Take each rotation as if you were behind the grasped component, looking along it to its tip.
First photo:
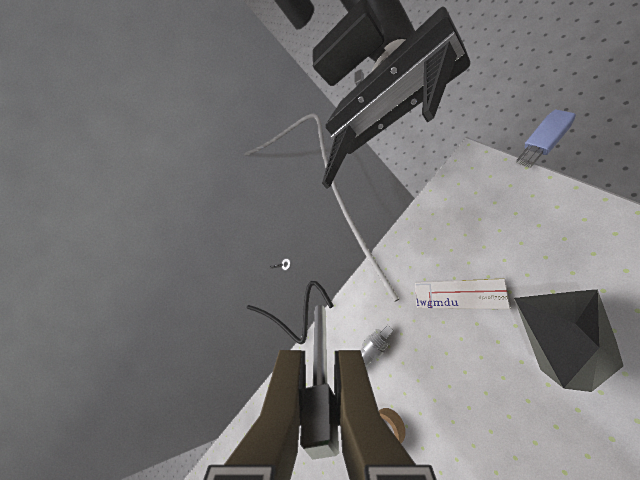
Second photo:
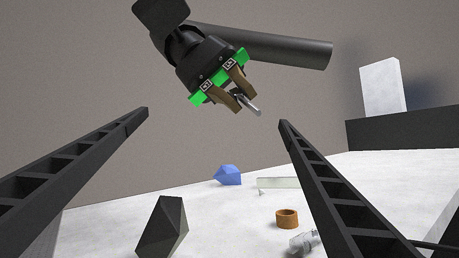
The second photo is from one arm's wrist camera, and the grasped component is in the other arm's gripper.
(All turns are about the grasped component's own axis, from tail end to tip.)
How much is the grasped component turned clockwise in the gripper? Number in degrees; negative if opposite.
-19.7

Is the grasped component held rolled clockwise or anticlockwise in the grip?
Anticlockwise
